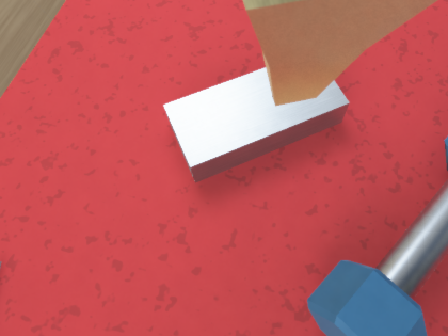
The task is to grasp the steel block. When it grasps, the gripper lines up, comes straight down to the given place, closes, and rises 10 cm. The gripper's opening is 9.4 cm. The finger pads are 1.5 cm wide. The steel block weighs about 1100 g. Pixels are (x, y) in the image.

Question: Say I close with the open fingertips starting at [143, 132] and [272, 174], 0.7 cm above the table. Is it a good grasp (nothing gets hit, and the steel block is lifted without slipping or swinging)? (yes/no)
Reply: no
